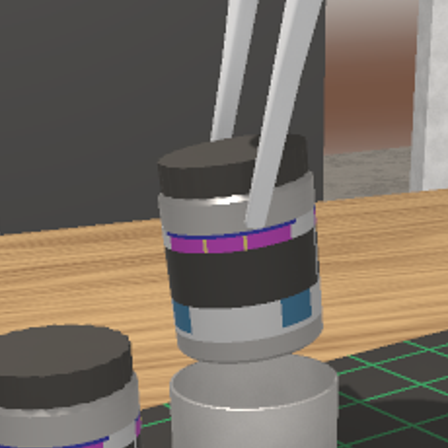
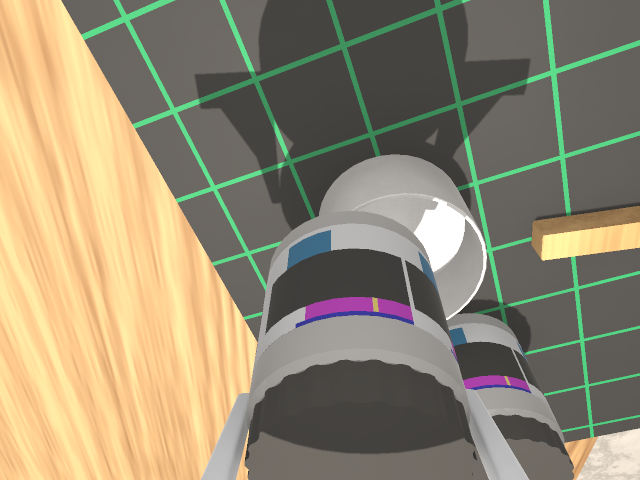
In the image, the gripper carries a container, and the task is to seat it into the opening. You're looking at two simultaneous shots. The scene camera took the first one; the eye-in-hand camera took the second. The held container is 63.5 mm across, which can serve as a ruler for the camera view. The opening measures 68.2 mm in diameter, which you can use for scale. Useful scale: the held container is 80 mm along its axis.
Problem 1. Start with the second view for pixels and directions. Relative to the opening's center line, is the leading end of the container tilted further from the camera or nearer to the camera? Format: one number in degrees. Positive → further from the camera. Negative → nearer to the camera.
-5
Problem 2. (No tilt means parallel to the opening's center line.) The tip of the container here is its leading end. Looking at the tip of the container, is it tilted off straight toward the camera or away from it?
Toward
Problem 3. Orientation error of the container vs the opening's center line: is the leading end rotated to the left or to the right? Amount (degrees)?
Right, 1°
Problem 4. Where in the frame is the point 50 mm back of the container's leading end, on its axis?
[354, 378]
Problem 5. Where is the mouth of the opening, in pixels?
[400, 270]
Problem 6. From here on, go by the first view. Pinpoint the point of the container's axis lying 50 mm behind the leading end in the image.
[238, 224]
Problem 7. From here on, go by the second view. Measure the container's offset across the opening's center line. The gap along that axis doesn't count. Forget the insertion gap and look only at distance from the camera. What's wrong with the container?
Too close to the camera.
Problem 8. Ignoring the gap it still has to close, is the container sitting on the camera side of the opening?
Yes
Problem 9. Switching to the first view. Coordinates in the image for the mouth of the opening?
[252, 378]
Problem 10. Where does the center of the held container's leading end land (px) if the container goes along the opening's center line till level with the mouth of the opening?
[250, 361]
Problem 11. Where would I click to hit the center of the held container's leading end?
[249, 339]
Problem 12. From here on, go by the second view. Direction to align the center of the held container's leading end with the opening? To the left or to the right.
Right
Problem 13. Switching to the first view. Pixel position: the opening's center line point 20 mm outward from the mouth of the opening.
[251, 332]
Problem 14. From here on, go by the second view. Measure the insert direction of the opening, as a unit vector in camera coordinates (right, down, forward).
[0.02, -0.52, 0.85]
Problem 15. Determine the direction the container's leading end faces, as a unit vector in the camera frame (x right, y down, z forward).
[0.02, -0.59, 0.81]
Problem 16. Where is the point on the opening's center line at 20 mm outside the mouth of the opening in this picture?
[407, 300]
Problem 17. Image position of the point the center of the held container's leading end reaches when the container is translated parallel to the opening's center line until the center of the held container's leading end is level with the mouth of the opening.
[348, 261]
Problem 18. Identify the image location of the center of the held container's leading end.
[349, 276]
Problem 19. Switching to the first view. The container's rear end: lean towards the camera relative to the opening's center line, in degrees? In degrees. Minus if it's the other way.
1
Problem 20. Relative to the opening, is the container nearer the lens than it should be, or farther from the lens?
Farther
